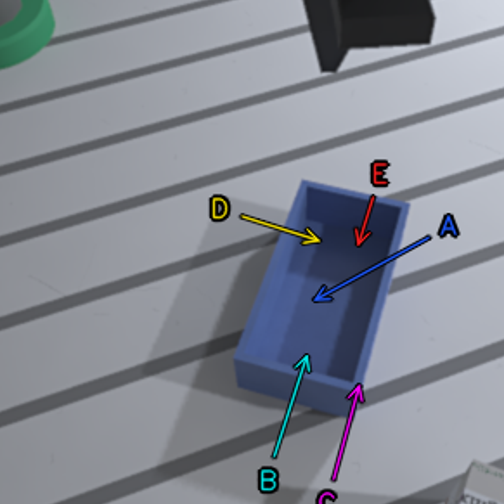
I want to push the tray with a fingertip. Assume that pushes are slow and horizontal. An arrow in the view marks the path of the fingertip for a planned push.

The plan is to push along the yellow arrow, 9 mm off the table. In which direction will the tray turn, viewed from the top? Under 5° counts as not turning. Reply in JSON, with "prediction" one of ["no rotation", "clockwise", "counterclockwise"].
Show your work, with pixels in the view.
The push goes from [242, 216] to [318, 240].
In the view, it goes mostly right.
The center of mass is at [326, 297].
The push's line passes above the center of mass.
Pushing right, above the center of mass, turns it clockwise.
Answer: {"prediction": "clockwise"}
